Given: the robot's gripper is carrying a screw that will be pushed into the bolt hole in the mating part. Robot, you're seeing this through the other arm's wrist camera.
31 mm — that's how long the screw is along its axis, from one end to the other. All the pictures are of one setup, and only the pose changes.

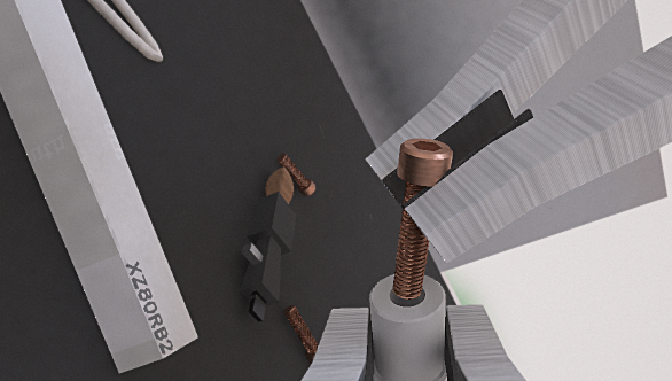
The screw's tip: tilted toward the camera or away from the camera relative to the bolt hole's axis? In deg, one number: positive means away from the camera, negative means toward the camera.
-5.7
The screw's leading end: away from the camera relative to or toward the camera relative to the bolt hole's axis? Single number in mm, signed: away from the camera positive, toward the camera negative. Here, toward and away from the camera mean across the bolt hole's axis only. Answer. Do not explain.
0.3
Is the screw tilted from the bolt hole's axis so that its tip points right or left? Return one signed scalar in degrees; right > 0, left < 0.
-8.2

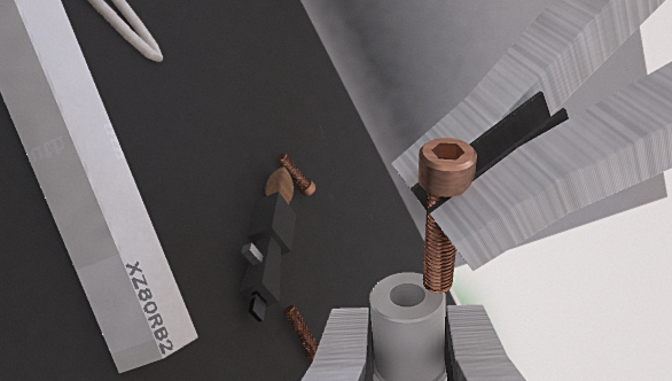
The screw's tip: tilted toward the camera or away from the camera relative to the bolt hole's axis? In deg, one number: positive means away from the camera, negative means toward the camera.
7.5
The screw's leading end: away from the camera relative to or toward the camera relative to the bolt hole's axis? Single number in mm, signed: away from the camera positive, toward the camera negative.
-0.3
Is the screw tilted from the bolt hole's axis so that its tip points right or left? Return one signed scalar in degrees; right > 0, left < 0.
-2.6

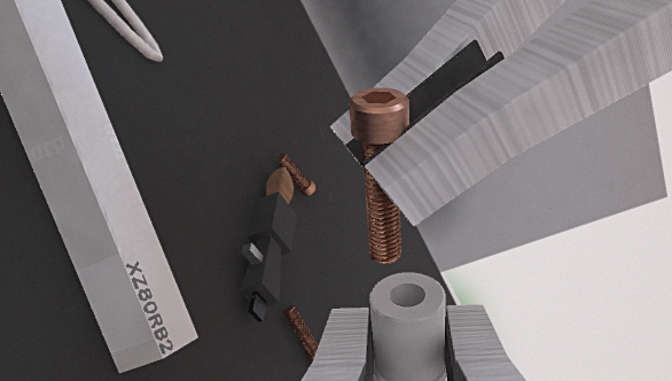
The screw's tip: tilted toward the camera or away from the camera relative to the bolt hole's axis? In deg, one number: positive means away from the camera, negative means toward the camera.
1.8
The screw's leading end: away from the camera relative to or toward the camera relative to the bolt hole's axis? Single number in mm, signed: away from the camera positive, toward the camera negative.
-1.6
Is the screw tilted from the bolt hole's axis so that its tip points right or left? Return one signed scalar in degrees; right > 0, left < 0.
-0.9

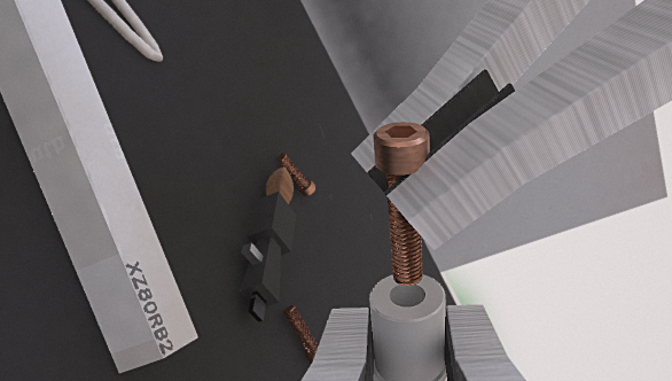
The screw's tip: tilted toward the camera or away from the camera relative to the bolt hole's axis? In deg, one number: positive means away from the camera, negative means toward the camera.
0.0
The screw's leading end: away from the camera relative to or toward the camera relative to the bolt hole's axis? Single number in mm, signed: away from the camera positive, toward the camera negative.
0.1
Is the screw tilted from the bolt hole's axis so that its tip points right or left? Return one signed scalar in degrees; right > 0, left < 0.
0.6

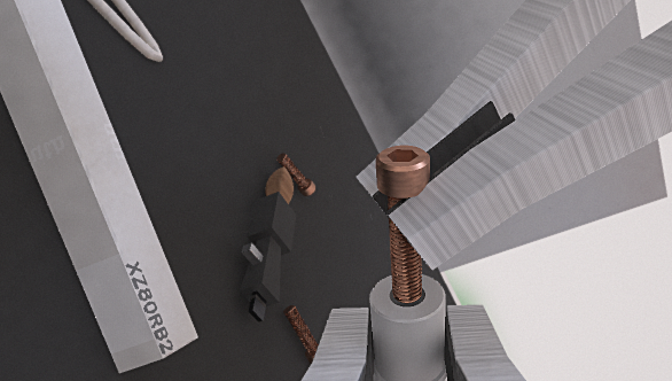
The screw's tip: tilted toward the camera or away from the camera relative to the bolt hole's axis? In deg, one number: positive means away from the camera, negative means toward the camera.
0.0
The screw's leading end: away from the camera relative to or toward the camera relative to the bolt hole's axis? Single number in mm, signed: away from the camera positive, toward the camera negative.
0.0
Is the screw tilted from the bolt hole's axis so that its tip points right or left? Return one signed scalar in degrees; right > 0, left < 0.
0.0

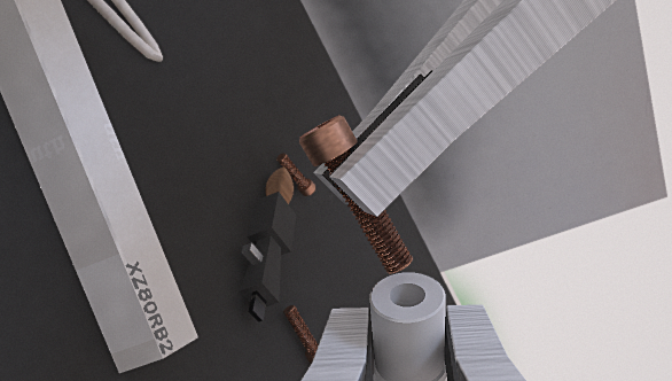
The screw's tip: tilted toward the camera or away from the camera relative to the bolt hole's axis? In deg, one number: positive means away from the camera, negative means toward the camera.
-15.0
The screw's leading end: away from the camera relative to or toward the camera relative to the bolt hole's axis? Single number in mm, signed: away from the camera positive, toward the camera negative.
1.6
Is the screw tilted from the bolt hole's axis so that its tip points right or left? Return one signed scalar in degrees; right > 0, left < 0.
25.9

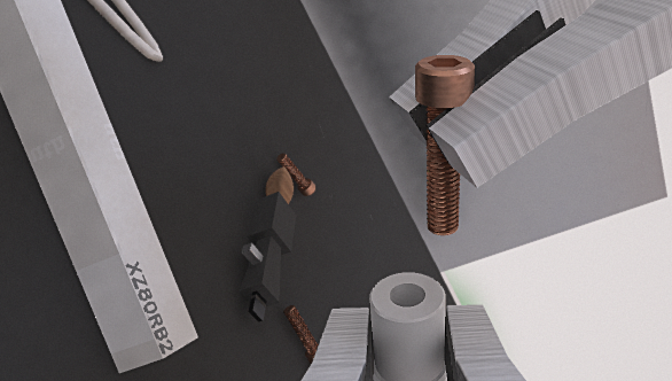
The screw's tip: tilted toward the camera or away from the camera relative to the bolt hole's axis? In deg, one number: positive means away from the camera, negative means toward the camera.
0.0
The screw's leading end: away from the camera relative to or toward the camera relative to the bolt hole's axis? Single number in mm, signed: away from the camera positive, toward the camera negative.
1.2
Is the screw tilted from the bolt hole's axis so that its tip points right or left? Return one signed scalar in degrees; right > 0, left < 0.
0.0

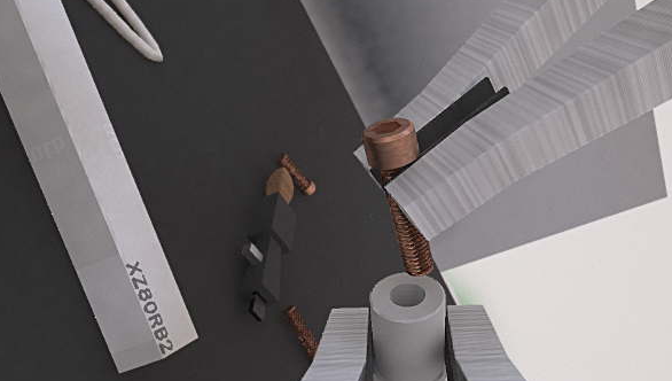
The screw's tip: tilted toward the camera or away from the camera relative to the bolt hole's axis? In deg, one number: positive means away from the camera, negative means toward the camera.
-0.7
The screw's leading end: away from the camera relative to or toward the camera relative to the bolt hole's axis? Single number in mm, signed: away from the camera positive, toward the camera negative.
3.3
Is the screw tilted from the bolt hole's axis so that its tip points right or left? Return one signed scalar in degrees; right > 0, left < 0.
9.7
